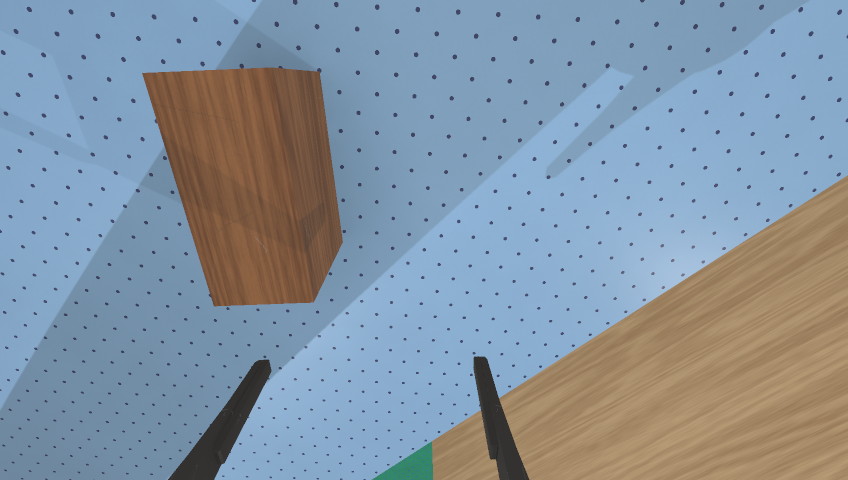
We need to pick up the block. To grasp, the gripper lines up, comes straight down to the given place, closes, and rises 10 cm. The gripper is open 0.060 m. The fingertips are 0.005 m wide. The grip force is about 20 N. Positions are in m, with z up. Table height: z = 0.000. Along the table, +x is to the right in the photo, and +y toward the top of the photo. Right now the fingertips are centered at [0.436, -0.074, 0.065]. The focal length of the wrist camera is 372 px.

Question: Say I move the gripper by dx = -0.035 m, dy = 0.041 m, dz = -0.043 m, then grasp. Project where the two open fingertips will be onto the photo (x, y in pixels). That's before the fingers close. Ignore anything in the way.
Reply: [197, 190] and [365, 187]

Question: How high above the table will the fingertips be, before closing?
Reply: 0.022 m

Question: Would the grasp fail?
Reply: No.
